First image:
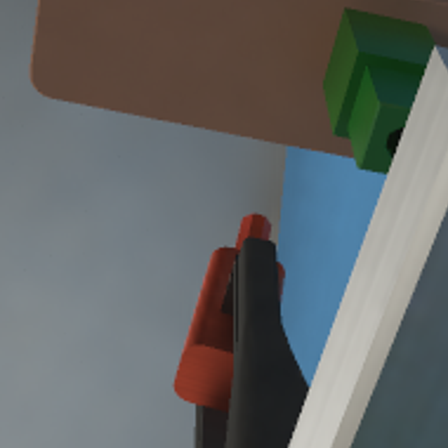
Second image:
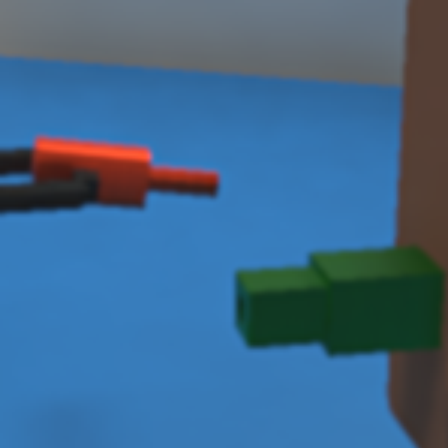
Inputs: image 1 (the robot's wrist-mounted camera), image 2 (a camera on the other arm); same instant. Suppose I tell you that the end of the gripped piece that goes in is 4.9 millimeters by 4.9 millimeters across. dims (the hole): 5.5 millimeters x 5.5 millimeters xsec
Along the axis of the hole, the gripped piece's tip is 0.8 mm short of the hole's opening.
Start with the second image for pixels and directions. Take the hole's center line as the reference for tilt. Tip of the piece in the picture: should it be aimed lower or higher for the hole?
higher

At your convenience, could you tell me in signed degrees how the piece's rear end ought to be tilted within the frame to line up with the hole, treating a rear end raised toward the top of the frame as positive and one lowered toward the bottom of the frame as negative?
-8°

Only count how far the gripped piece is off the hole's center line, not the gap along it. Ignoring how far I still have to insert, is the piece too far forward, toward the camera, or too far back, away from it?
It's too far back.
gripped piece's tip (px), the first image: (255, 225)
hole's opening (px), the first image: (404, 144)
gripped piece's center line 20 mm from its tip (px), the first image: (239, 300)
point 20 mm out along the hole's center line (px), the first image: (427, 208)
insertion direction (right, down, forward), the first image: [0.00, -0.49, 0.87]
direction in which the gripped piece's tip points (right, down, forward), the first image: [0.14, -0.51, 0.85]
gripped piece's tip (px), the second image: (217, 185)
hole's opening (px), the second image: (240, 309)
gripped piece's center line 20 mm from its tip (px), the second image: (119, 176)
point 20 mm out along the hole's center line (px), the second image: (139, 316)
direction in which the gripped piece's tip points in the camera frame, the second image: [0.99, 0.08, 0.13]
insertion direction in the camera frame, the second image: [0.99, -0.06, 0.15]
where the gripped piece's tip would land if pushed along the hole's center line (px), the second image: (220, 184)
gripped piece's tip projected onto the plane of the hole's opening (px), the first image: (255, 223)
